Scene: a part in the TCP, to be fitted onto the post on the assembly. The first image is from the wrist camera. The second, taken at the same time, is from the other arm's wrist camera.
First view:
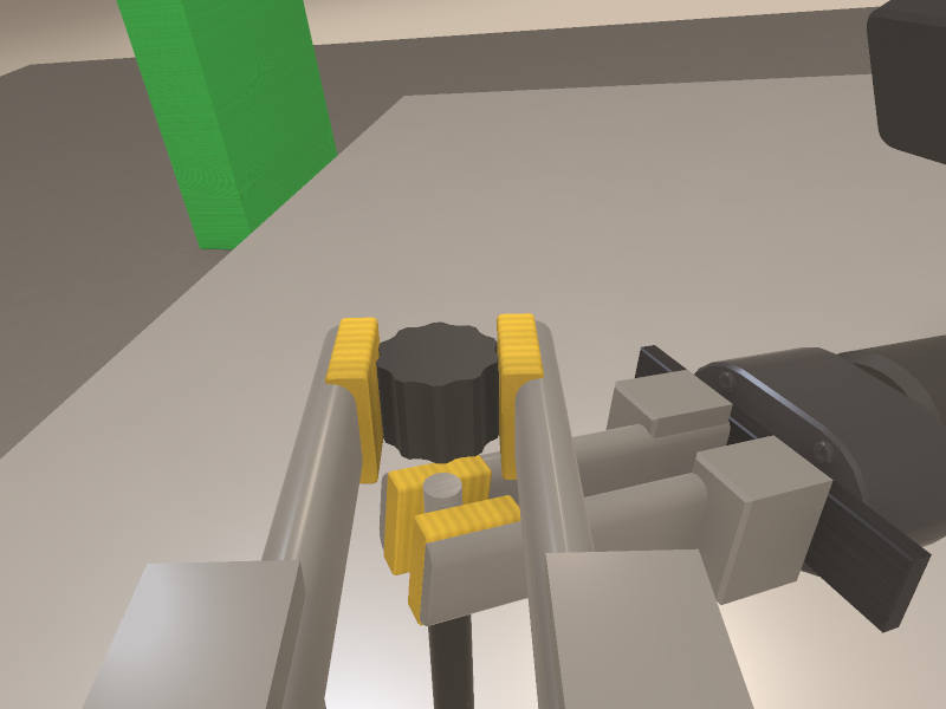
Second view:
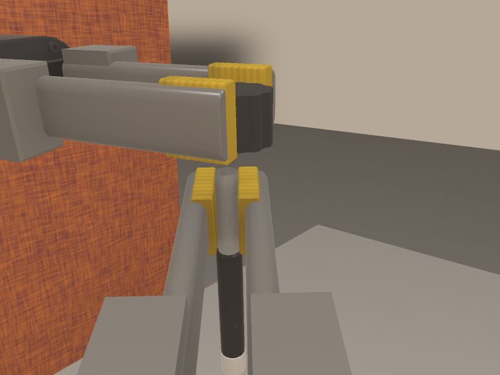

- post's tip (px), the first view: [442, 485]
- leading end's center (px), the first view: [441, 426]
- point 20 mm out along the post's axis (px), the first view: [438, 404]
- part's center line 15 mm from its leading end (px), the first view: [438, 363]
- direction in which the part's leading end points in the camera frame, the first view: [0.02, 0.86, 0.51]
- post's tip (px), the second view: [226, 171]
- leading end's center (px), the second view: [237, 142]
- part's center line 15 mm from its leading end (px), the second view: [236, 97]
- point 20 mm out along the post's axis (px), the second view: [223, 114]
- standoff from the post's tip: 0.011 m
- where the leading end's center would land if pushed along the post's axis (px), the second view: [238, 173]
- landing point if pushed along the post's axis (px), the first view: [443, 470]
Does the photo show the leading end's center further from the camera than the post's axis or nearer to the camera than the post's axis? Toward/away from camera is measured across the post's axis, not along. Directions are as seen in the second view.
nearer
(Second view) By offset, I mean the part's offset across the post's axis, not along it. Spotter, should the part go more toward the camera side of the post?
No
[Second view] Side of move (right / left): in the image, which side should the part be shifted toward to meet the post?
Left
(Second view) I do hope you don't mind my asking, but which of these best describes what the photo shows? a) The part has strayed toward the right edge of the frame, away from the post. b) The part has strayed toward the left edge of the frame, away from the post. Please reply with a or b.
a
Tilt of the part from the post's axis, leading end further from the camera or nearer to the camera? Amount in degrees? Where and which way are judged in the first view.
0°
